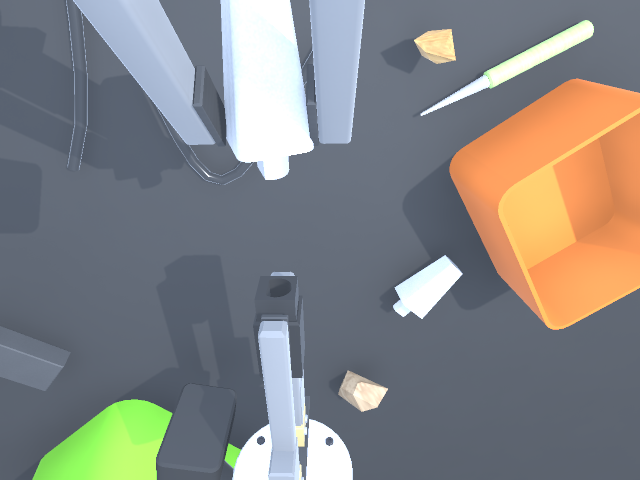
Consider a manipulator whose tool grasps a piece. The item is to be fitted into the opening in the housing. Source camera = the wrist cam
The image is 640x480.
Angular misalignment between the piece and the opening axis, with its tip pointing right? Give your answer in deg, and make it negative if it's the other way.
+1

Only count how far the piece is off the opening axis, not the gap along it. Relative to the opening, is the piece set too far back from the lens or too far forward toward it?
Too far forward toward the lens, 16 mm.

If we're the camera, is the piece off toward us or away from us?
toward us

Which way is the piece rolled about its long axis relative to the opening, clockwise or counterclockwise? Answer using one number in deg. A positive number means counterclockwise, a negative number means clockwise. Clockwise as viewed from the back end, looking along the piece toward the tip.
+23

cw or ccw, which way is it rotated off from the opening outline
ccw

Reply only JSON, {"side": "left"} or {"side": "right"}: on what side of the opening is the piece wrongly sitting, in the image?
{"side": "right"}

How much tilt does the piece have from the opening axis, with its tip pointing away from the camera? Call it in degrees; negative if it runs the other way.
+5

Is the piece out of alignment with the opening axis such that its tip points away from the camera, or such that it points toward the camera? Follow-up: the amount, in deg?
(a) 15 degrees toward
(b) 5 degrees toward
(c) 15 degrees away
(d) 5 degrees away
d

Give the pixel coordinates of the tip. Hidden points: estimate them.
[271, 172]

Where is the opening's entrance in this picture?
[276, 287]

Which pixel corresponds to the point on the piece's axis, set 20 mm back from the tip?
[264, 105]

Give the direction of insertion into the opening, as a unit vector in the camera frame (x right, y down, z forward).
[0.02, 0.86, 0.52]

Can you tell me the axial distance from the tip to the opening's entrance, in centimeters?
5.6

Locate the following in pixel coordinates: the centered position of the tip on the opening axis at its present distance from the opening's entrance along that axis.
[264, 154]

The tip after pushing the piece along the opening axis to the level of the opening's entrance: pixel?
[283, 314]
